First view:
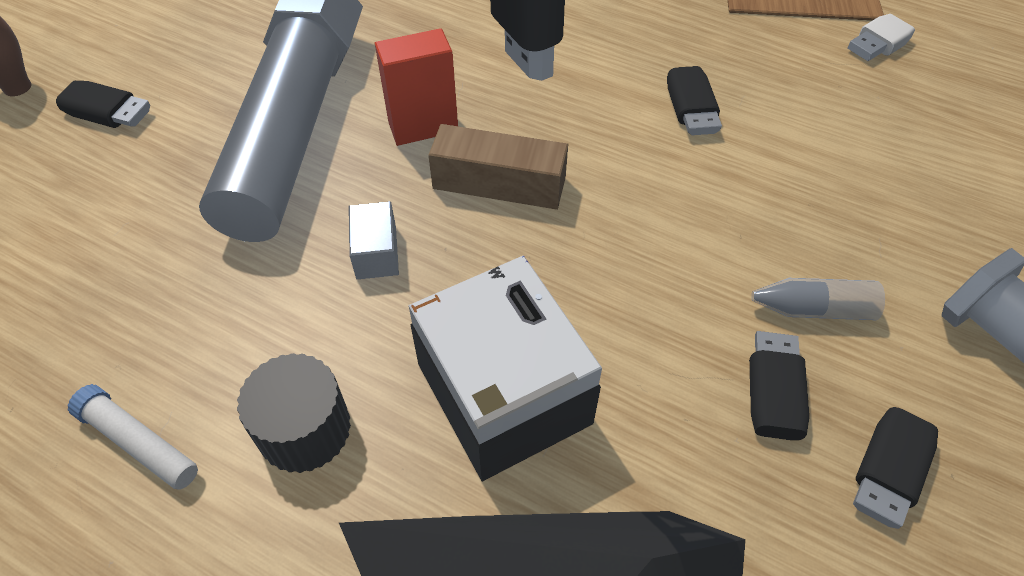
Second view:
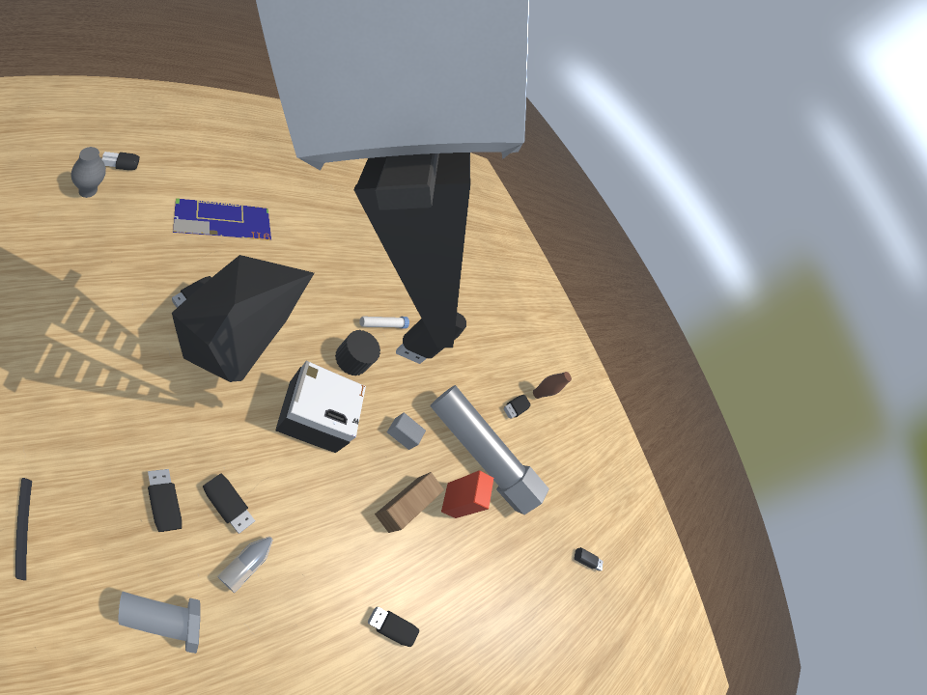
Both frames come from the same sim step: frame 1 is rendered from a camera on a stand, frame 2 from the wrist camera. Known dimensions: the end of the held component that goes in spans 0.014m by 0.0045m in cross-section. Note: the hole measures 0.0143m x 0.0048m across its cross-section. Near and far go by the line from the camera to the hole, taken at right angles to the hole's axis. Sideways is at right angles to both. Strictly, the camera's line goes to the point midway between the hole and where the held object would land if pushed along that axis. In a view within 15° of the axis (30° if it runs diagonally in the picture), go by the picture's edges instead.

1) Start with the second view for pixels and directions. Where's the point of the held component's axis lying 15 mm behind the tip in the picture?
(424, 340)
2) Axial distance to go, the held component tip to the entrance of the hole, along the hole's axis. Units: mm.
89.3 mm
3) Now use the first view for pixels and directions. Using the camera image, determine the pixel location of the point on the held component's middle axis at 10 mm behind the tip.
(526, 21)
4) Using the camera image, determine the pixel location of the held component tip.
(526, 61)
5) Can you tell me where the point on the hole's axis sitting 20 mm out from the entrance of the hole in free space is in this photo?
(524, 264)
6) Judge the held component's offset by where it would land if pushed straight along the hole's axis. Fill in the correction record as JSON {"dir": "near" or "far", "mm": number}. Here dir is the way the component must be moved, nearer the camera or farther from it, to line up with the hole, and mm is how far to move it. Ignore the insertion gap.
{"dir": "near", "mm": 1.0}
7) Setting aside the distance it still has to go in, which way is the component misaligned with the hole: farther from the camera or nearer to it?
Farther
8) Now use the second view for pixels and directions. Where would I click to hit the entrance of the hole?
(336, 416)
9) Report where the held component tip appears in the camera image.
(408, 355)
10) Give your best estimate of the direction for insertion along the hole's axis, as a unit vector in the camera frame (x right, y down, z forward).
[-0.61, 0.46, 0.64]
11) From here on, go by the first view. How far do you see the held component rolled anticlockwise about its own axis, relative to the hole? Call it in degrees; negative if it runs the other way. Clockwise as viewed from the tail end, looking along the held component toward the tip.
2
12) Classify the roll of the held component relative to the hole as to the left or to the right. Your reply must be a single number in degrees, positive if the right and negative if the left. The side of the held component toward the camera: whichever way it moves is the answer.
2
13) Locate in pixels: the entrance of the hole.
(523, 303)
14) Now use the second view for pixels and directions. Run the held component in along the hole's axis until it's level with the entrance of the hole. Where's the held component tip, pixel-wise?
(337, 416)
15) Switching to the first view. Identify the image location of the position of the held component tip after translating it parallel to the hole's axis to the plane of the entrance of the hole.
(521, 301)
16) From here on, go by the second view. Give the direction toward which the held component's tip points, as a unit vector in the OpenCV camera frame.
[-0.61, 0.47, 0.63]
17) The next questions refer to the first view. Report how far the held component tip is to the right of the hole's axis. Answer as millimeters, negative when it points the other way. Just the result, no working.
-0.6
